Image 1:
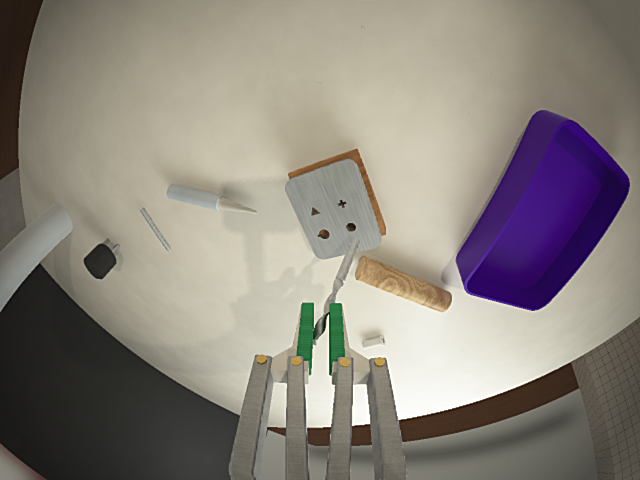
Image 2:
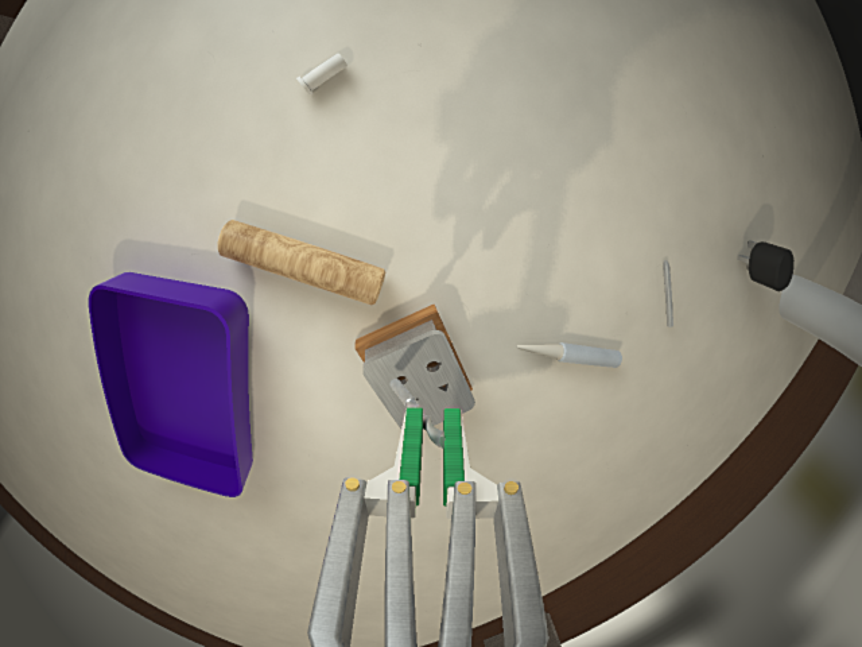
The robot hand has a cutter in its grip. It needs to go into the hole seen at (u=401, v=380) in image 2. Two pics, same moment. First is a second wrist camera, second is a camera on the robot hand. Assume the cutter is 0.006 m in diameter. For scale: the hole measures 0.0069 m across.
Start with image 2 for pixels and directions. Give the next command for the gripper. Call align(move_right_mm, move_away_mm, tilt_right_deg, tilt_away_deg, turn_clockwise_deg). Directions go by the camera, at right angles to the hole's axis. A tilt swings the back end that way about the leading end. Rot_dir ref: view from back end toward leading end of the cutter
align(4.0, 5.3, -11, 19, 0)
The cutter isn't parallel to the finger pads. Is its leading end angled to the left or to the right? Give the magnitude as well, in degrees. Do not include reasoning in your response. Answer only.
left, 20°
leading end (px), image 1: [355, 240]
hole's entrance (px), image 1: [351, 227]
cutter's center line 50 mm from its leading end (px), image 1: [329, 304]
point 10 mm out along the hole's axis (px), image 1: [349, 234]
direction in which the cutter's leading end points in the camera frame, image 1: [0.36, -0.72, 0.59]
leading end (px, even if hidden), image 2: [394, 383]
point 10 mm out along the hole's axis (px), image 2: [403, 391]
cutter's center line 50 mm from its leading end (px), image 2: [422, 417]
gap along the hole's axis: 8.6 mm
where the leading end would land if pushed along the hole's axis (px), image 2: [393, 374]
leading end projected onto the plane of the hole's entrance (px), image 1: [356, 234]
